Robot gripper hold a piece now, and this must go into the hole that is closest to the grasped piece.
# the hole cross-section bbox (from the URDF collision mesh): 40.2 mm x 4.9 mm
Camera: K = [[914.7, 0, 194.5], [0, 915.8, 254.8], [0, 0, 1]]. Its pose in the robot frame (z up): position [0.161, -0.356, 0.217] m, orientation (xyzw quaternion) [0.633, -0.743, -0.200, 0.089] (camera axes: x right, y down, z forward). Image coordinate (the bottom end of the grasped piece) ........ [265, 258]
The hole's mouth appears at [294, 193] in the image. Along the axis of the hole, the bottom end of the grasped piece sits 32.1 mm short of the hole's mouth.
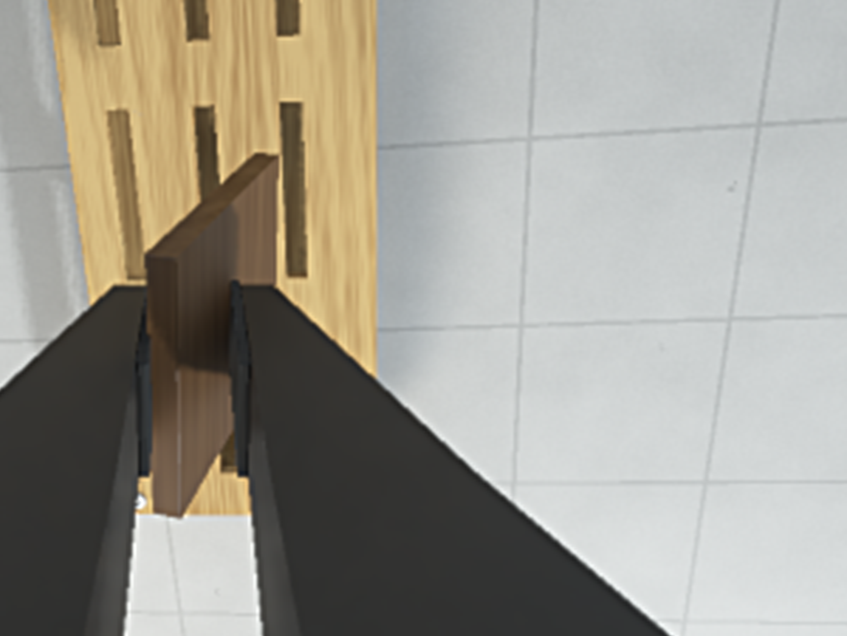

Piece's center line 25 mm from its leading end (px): [223, 313]
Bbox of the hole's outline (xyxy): [278, 101, 308, 279]
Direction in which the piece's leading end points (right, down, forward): [0.33, -0.35, 0.88]
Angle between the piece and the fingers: 20°
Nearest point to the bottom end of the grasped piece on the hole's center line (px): [290, 255]
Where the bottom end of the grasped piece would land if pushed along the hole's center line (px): [272, 196]
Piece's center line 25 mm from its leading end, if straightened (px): [257, 323]
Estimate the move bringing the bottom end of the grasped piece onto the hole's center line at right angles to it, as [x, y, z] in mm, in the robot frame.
[0.0, -4.6, 0.0]
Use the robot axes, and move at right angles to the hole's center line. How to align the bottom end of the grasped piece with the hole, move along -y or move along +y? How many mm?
5 mm -y
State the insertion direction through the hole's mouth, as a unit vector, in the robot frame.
[0.00, 0.00, -1.00]
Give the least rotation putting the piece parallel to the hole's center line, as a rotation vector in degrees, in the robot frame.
[12, -5, 0]
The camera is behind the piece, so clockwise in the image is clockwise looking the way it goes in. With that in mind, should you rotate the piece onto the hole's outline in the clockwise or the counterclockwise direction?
Rotate it in the counterclockwise direction.
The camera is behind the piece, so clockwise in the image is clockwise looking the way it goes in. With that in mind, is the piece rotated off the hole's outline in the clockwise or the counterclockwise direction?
It's rotated off in the clockwise direction.
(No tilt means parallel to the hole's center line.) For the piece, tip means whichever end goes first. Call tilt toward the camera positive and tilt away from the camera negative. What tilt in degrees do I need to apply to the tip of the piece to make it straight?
+2°
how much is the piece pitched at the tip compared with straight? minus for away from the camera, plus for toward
-2°
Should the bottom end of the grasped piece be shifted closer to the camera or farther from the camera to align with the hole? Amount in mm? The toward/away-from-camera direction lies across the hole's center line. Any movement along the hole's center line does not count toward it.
1 mm closer
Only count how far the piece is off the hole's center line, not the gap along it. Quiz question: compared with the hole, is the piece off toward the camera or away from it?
Away from it
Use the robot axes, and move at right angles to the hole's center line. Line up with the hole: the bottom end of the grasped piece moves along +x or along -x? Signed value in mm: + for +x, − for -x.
0
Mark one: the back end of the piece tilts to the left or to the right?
left
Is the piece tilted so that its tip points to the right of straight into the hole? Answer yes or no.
yes
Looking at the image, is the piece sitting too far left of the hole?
Yes
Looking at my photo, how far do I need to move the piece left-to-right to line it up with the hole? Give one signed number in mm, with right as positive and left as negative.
+4 mm
